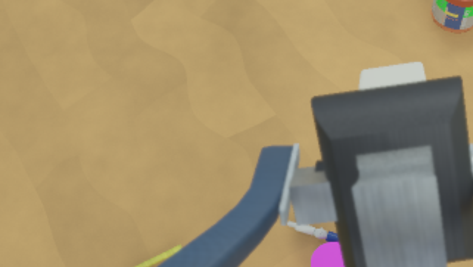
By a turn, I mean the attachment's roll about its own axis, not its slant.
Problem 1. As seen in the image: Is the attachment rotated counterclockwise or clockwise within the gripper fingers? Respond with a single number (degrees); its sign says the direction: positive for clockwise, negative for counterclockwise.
-9
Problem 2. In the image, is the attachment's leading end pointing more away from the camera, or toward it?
Away
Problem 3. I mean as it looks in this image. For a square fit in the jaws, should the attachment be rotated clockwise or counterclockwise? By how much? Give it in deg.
Clockwise, 9 degrees
